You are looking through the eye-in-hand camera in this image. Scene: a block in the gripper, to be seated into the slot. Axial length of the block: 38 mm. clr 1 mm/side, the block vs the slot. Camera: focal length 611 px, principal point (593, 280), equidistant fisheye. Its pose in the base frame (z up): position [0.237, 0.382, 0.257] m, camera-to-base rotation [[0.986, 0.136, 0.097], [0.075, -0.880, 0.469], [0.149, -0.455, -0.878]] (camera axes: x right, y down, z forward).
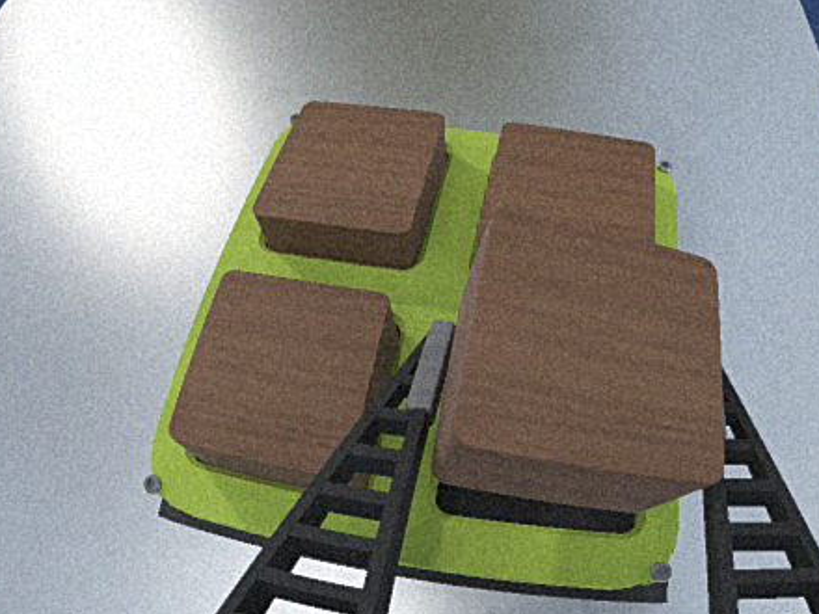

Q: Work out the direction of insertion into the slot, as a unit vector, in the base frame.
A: [0.00, -0.09, -1.00]
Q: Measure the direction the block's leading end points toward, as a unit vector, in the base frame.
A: [-0.21, -0.08, -0.98]
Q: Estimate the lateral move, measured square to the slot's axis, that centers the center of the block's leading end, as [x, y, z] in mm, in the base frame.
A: [-0.1, -1.3, 0.1]
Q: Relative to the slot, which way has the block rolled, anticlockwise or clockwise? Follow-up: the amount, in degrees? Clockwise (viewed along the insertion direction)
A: 0 degrees
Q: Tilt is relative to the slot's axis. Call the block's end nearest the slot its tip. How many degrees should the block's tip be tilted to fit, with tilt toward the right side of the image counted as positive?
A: 12°
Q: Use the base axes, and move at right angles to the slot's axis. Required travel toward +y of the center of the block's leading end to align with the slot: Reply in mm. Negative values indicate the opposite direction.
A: -1.3
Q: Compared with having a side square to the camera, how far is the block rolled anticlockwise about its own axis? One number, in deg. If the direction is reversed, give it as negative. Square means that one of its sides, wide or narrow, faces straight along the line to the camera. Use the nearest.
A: 34
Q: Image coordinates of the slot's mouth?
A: (545, 427)
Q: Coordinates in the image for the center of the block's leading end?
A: (553, 395)
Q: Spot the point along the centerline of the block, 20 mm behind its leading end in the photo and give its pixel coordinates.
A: (578, 368)
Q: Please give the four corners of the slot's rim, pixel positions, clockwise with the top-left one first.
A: (462, 327), (644, 351), (638, 533), (431, 511)
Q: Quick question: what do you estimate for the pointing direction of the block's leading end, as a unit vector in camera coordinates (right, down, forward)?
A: [-0.35, 0.48, 0.80]
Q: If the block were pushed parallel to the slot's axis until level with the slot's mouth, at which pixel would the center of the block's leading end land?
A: (546, 424)
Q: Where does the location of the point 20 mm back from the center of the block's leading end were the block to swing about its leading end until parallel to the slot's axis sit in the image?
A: (561, 364)
